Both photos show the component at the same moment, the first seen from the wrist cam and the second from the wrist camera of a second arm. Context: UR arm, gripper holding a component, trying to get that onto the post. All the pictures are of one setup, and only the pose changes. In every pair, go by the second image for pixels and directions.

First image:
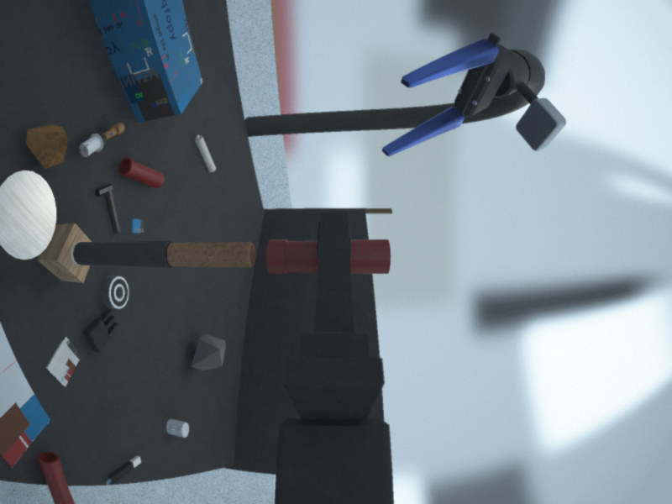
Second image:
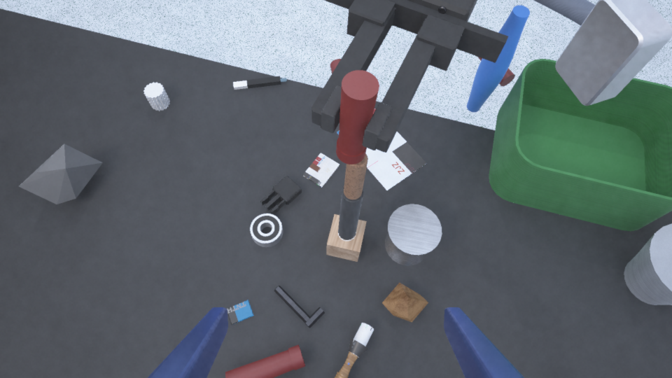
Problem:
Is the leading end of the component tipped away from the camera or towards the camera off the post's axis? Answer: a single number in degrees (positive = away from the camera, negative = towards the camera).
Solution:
-1
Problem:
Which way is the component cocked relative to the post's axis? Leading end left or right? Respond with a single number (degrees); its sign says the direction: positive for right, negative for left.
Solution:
-1
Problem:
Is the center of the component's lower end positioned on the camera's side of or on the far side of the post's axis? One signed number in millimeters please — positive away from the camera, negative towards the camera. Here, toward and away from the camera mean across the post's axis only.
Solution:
-1.3
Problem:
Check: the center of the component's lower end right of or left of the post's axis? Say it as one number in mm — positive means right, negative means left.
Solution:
-4.6

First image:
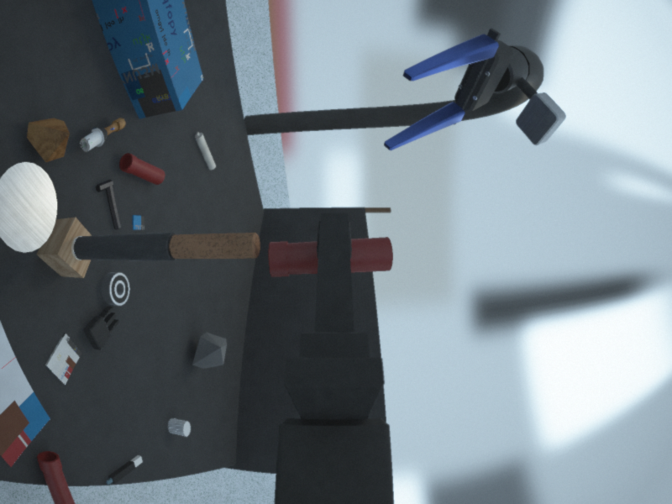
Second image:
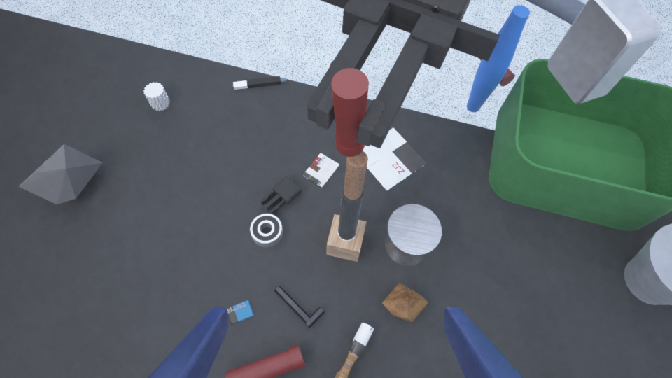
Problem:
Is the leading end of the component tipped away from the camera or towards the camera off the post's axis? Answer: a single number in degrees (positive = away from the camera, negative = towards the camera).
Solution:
+4
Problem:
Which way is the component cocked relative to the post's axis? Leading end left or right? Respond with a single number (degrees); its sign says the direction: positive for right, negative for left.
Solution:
+3
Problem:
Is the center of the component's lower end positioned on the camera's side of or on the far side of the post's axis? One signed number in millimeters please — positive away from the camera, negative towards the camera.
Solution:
+5.3
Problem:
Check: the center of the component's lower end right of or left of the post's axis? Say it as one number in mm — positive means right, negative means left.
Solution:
-5.6

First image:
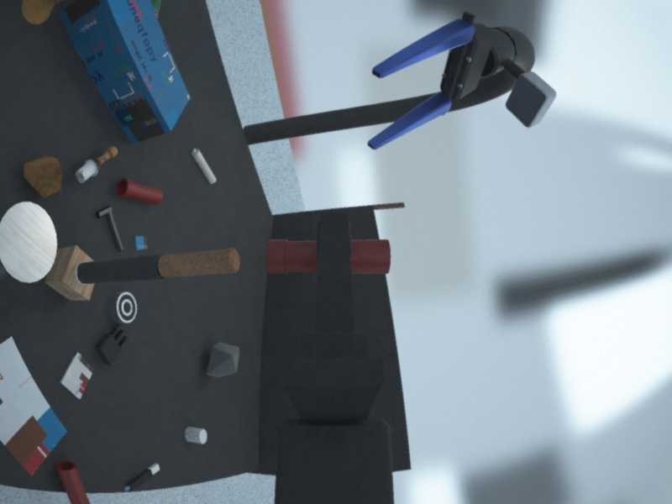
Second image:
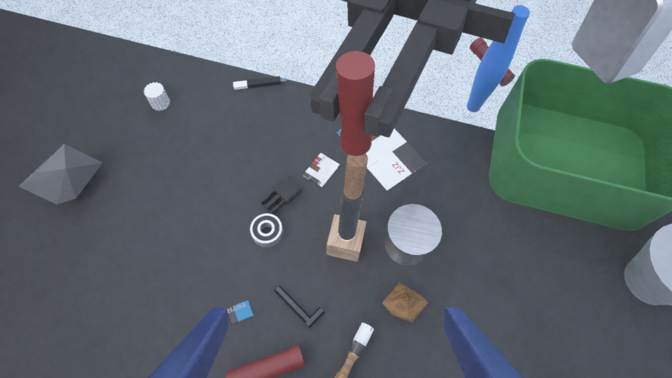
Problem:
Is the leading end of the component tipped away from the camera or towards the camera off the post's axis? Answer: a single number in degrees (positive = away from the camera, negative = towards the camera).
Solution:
-3
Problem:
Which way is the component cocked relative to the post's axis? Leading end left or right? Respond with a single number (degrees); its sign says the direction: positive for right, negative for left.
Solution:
+5
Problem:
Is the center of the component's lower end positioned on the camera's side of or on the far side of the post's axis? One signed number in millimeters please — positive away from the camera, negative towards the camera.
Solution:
-1.5
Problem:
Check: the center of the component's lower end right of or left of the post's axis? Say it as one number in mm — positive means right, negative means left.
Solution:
-2.0
